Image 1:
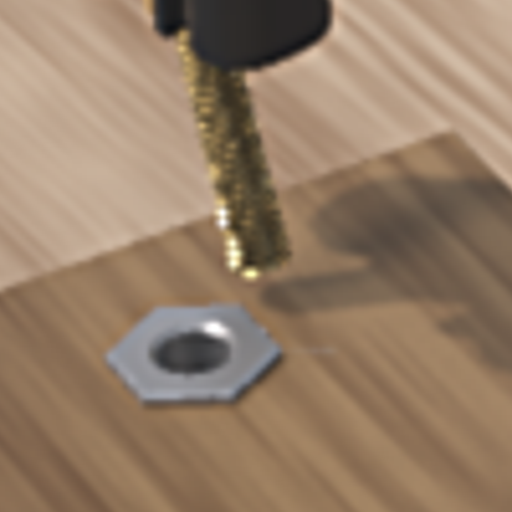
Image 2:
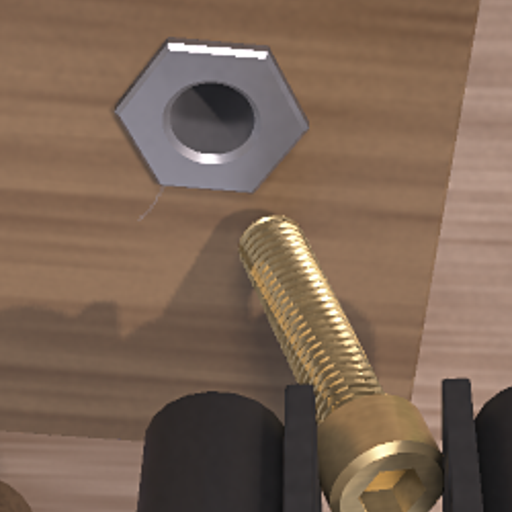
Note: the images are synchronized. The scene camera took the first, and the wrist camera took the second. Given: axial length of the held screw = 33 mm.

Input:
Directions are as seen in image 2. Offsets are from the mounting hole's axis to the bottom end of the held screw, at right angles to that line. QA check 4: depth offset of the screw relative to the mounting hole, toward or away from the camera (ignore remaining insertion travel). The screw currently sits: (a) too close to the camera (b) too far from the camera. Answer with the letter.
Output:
b
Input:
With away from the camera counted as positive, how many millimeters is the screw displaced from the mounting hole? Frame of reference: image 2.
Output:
11 mm
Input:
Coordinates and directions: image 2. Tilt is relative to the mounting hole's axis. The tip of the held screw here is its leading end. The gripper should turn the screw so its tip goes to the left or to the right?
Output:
So the tip goes to the right.
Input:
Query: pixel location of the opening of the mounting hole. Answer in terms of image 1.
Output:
(193, 348)
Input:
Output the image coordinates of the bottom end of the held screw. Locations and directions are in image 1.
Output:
(262, 264)
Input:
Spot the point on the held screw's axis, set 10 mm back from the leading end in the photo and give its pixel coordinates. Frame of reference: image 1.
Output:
(237, 165)
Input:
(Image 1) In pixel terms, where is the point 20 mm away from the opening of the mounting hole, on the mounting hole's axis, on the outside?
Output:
(173, 167)
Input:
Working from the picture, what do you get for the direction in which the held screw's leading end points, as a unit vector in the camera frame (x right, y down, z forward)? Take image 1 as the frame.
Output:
[0.24, 0.96, 0.18]
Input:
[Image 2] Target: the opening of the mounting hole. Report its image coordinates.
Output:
(211, 123)
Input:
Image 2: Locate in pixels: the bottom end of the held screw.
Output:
(269, 241)
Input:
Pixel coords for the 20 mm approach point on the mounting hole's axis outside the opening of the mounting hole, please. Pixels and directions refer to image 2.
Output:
(199, 265)
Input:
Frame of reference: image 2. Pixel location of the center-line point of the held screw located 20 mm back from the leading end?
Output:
(340, 386)
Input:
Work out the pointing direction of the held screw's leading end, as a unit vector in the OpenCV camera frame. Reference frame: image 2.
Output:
[-0.30, -0.57, 0.76]
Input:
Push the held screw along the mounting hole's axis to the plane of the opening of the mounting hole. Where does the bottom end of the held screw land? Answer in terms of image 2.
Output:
(270, 227)
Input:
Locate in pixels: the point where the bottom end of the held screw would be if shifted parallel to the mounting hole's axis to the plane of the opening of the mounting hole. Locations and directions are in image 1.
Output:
(264, 282)
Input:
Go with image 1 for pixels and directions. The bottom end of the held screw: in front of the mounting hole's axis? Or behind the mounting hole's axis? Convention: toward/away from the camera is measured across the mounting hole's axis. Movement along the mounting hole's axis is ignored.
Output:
behind
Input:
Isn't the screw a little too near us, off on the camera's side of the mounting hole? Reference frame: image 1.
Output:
No
